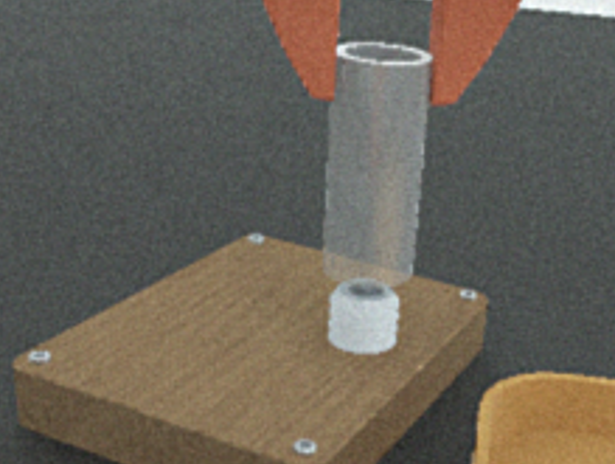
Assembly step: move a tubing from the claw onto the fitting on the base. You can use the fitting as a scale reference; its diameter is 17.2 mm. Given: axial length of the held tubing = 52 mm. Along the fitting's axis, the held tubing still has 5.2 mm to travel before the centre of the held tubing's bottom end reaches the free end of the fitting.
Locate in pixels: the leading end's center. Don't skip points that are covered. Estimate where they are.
(367, 270)
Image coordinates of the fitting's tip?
(365, 289)
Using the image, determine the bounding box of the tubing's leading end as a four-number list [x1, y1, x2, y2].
[322, 253, 412, 289]
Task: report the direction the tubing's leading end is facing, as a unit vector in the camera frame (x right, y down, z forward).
[-0.09, 0.89, 0.44]
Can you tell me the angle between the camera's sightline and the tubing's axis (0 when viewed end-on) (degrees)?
67°
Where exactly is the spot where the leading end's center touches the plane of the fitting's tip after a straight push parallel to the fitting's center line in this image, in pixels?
(366, 289)
